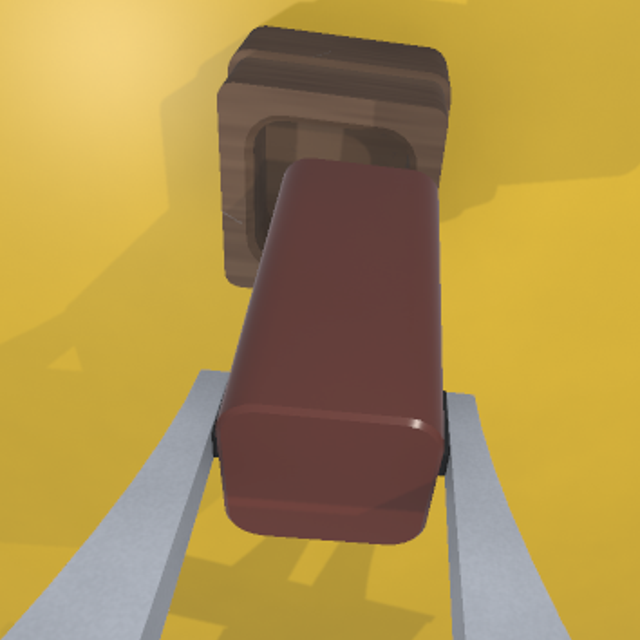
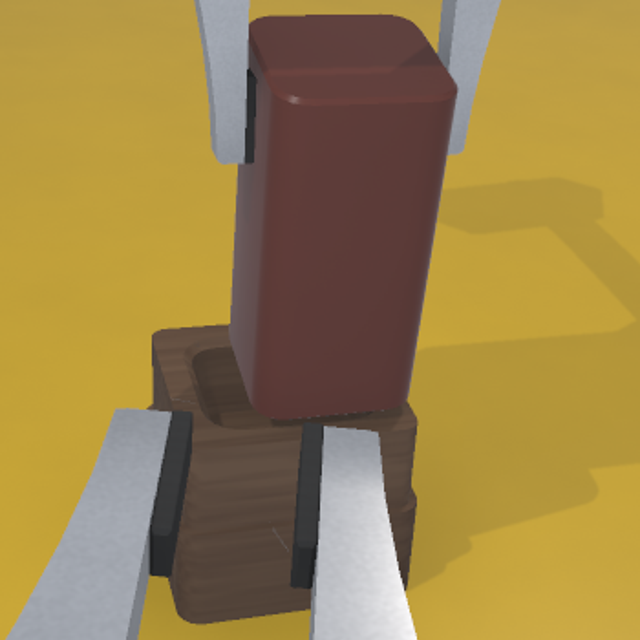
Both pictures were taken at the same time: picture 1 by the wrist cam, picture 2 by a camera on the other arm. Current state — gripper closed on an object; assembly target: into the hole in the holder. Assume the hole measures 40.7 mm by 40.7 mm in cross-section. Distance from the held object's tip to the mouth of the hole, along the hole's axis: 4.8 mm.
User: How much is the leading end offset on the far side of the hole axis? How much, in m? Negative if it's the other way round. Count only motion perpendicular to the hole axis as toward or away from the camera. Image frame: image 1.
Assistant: 0.003
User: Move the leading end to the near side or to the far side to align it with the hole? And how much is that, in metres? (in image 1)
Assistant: Near side, 0.003 m
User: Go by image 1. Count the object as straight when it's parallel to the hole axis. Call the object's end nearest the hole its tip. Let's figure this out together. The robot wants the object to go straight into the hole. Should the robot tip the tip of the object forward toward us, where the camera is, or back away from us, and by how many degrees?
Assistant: Back away from us, 8 degrees.
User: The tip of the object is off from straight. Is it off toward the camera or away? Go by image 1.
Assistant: toward
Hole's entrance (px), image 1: (329, 204)
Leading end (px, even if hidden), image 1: (358, 229)
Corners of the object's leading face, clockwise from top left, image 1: (287, 156), (438, 174), (419, 292), (287, 278)
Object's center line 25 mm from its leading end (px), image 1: (351, 287)
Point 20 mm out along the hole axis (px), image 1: (322, 238)
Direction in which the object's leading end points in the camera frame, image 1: [0.01, -0.72, 0.70]
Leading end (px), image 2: (317, 366)
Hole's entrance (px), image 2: (280, 376)
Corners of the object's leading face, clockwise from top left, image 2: (228, 326), (369, 315), (411, 407), (259, 422)
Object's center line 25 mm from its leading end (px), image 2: (326, 284)
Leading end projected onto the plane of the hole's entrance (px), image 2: (316, 382)
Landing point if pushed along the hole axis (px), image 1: (359, 221)
